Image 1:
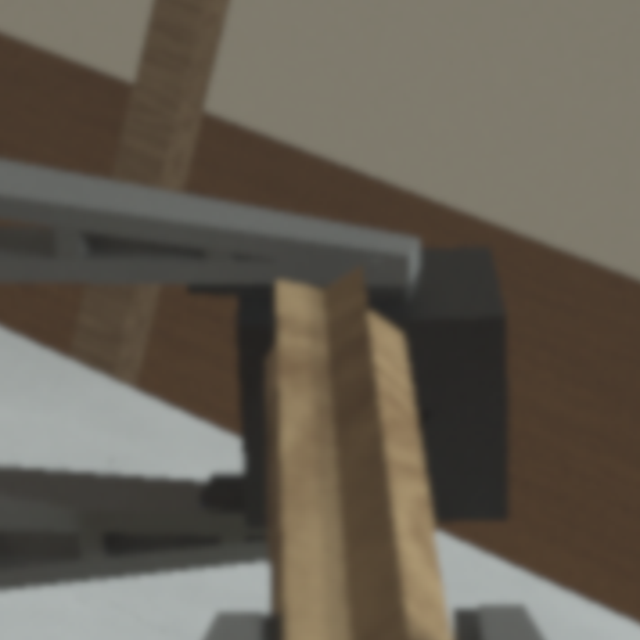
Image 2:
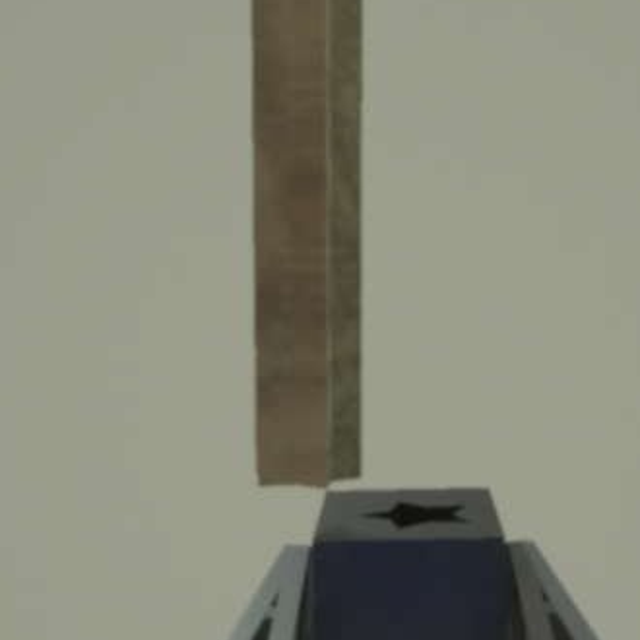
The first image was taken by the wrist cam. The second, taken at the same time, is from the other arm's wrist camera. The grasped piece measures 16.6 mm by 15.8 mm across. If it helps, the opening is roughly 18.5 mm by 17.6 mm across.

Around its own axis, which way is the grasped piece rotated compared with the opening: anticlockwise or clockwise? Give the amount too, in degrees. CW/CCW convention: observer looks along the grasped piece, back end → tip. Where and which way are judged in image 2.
27° clockwise
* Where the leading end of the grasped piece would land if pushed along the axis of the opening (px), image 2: (305,521)
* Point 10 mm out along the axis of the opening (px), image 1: (361,469)
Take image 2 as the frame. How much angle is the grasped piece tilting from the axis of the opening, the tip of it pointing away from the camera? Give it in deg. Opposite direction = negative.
-1
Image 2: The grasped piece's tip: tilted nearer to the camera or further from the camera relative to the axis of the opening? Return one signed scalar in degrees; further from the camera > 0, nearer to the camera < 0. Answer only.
-1
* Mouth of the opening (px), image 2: (418,514)
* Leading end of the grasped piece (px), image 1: (330,326)
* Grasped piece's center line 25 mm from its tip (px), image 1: (337,411)
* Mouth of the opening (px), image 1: (359,437)
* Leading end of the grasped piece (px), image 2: (303,479)
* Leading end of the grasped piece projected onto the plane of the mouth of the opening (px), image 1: (329,308)
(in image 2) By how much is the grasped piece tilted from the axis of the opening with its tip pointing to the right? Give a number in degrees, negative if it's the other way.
-2
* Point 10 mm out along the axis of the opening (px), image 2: (417,450)
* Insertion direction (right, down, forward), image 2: [0.02, 0.99, 0.15]
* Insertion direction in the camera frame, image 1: [0.00, -0.36, 0.93]
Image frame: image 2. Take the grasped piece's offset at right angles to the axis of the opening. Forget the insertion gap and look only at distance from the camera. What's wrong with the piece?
Too close to the camera.
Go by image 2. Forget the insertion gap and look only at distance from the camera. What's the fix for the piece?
Move it away from the camera.
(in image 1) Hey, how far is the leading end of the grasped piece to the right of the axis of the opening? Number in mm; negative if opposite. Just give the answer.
-2.9
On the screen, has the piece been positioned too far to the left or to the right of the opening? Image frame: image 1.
It has been positioned too far to the left.
